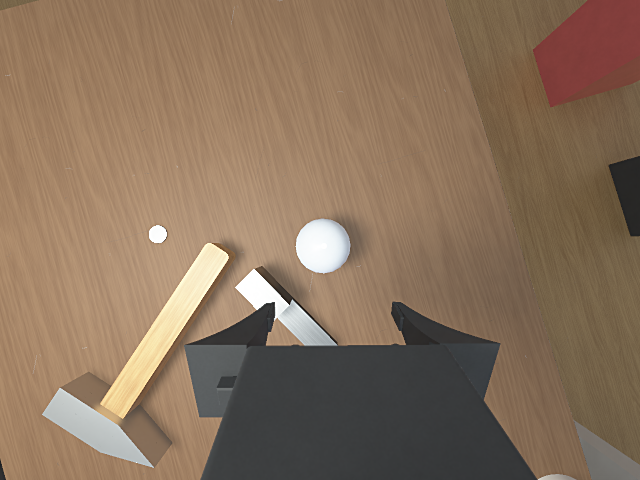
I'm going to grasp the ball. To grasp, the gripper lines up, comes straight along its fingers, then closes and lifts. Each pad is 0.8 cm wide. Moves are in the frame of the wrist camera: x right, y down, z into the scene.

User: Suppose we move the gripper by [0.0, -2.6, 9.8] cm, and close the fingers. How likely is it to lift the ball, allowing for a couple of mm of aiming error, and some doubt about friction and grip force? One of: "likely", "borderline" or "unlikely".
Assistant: unlikely

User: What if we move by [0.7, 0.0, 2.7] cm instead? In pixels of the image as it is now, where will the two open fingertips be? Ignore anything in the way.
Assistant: [292, 297] and [390, 296]

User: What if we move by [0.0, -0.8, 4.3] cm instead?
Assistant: [285, 281] and [374, 281]

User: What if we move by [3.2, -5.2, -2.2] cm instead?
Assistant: [334, 214] and [470, 214]

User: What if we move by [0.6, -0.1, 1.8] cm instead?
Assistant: [289, 298] and [392, 298]
